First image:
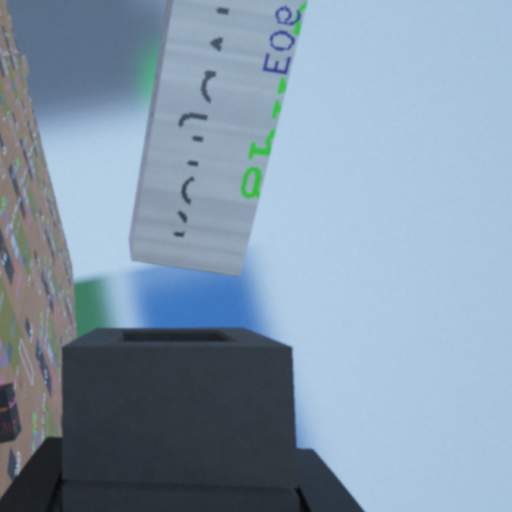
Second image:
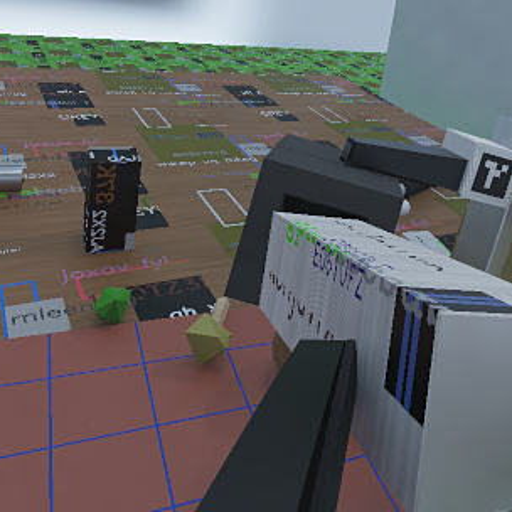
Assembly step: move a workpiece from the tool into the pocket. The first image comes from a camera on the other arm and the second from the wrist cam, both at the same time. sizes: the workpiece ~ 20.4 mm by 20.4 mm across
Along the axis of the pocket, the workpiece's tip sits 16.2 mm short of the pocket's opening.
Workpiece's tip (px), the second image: (310, 261)
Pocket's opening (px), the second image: (313, 247)
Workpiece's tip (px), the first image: (177, 256)
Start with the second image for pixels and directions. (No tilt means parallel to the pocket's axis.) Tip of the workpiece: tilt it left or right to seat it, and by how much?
Right by 18.3°
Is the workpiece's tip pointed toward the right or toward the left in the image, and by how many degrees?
Toward the left, 18.3°
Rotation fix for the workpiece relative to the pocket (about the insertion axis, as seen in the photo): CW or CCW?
CW
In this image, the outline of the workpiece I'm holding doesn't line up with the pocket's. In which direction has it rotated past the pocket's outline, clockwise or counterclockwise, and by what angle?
Counterclockwise, 7.0°.
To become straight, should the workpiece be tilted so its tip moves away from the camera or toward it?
It should be tilted so its tip moves toward the camera.
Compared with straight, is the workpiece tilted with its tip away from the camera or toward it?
It's tilted with its tip away from the camera.
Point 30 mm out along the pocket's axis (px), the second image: (303, 292)
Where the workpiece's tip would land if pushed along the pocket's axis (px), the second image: (315, 240)
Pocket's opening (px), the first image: (170, 335)
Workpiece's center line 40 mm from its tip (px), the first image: (219, 43)
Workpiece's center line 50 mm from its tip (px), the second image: (401, 330)
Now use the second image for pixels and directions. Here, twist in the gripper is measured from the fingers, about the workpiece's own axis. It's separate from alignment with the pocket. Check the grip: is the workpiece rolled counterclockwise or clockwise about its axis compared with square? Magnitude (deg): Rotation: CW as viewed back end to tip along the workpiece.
Clockwise, 9.5 degrees
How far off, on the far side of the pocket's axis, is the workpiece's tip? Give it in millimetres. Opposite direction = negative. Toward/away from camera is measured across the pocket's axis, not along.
-1.9
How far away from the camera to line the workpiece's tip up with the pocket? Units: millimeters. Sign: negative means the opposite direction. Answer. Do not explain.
1.9
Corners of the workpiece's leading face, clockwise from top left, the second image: (273, 211), (358, 220), (346, 310), (258, 305)
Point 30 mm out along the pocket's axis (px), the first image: (167, 191)
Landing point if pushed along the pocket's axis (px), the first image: (179, 334)
